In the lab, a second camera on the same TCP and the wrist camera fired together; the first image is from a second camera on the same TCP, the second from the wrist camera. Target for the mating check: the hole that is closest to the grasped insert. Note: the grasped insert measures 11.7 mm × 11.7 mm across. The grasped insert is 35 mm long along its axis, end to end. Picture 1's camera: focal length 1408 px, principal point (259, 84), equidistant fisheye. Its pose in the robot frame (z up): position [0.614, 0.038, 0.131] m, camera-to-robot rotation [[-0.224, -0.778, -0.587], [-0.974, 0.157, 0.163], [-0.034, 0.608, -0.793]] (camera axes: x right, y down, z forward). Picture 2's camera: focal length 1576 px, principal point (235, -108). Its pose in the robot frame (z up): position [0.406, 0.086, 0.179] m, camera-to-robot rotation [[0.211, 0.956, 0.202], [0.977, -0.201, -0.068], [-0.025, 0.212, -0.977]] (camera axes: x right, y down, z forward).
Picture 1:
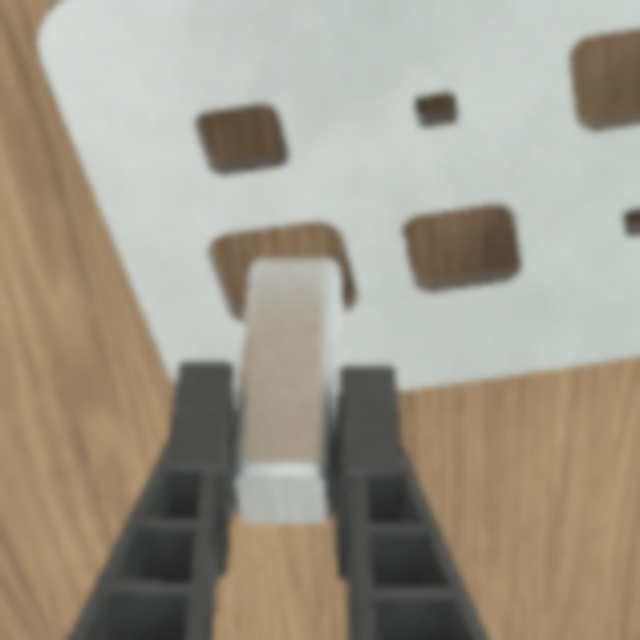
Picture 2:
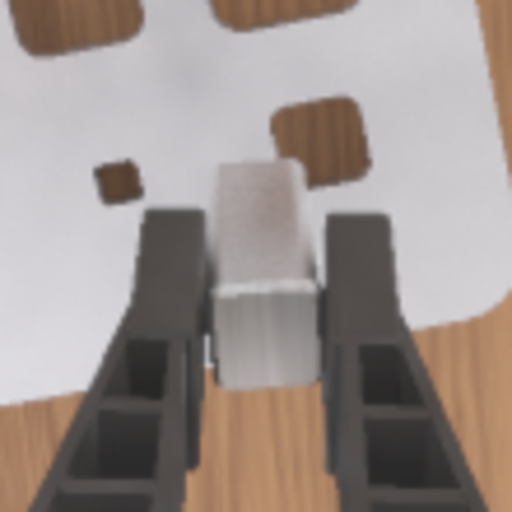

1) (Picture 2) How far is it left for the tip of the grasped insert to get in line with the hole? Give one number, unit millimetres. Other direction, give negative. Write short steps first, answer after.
Tip at (258, 203), hole at (320, 143)
Gap along the axis ≈ 27.2 mm
Pushed straight in, it lands at (260, 124)
Its miss has a component of 59.8 px left
Scale that way ≈ 7.22 px/mm
Offset = 59.8 / 7.22 = 8.3 mm
Answer: -8.3

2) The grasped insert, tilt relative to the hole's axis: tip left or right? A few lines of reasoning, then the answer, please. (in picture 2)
Tip at (258, 203)
30 mm back along its center line: (265, 317)
If it were straight, that would be at (255, 321)
The difference has a component of 10.3 px right
At about 9.7 px/mm, that's 10.3 / 9.7 = 1.1 mm
Its tail end leans asin(1.1 / 30) = 2° that way, so its tip points left
Answer: Left

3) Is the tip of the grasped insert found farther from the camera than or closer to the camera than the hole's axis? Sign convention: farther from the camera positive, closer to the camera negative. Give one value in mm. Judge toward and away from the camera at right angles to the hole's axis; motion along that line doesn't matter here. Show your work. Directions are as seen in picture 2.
Picture 2: tip at (258, 203), hole at (320, 143)
Picture 1: tip at (296, 285), hole at (242, 140)
Let g be the gap along the axis, d the offset away from picture 2's camera, and s the offset to the right in picture 2
s ≈ -8.3 mm
In picture 2 it looks 6.7 mm out along the axis: 0.36 g + 0.93 d + 0.05 s = 6.7
In picture 1 it looks 19.1 mm out along the axis: 0.64 g - 0.76 d + 0.08 s = 19.1
Solving: g = 27.4 mm, d = -2.9 mm
Answer: -2.9

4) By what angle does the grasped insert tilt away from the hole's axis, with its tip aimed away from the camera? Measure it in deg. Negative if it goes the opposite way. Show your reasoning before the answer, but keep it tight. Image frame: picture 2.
If it were straight, the grasped insert would be seen about 23° from end-on
It's seen about 22° from end-on
Its tail end leans 23 - 22 = 1° closer to the camera, so its tip points farther from the camera
Answer: +1

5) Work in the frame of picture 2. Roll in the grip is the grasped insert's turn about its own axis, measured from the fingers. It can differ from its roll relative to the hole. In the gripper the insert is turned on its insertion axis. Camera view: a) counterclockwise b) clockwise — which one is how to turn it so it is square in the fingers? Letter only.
b

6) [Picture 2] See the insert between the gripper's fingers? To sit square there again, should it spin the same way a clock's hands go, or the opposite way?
It should spin the same way as a clock's hands, by 5°.

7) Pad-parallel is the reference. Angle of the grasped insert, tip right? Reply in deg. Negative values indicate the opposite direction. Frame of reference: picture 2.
-2

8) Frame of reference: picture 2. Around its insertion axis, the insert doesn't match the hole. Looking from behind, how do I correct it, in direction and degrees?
Counter-clockwise by 8°

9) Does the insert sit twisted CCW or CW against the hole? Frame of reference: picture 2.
It sits twisted 8° CW.
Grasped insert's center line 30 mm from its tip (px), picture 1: (283, 466)
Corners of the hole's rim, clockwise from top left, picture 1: (188, 113), (275, 99), (294, 166), (210, 178)
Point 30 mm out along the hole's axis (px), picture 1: (232, 285)
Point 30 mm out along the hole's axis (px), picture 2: (327, 235)
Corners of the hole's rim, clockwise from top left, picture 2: (265, 109), (357, 91), (375, 177), (284, 195)
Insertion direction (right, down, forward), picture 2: [0.02, -0.21, 0.98]
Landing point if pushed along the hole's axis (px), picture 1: (299, 155)

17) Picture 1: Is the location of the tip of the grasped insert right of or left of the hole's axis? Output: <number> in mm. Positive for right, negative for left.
+8.5

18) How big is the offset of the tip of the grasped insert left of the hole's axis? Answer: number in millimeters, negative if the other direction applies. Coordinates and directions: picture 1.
-8.5
